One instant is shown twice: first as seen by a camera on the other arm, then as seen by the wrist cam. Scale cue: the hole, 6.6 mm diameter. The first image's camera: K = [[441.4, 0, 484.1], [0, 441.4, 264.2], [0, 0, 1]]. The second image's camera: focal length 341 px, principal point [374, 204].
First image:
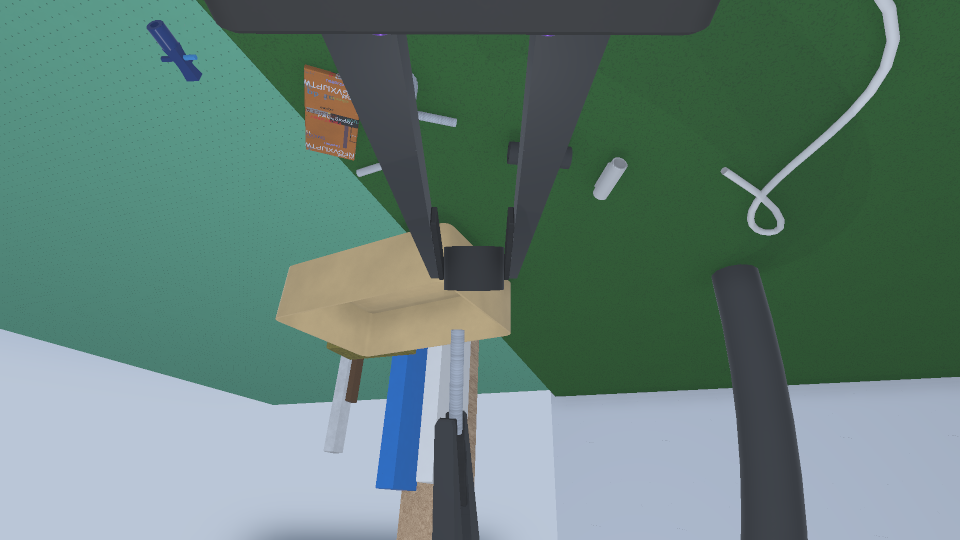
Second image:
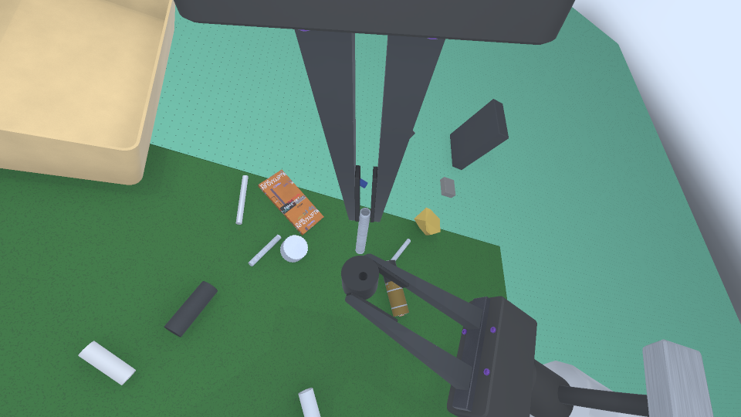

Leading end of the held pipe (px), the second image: [360, 250]
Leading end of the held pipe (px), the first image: [457, 330]

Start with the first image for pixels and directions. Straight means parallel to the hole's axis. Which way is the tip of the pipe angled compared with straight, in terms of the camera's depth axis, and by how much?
Away from the camera, 3.1°

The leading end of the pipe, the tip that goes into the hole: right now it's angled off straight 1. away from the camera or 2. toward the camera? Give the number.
1
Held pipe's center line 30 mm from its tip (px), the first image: [456, 395]
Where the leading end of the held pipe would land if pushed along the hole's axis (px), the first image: [457, 289]

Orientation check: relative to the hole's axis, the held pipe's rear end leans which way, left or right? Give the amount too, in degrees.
Left, 1.3 degrees
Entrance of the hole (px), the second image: [363, 276]
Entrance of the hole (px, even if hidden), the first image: [477, 289]
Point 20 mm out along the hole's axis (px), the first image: [477, 334]
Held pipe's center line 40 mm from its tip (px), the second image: [364, 218]

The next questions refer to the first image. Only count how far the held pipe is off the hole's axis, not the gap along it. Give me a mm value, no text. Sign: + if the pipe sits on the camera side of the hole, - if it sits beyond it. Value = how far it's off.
-6

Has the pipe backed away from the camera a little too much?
Yes
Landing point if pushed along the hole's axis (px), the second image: [359, 262]
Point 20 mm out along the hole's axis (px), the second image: [363, 263]
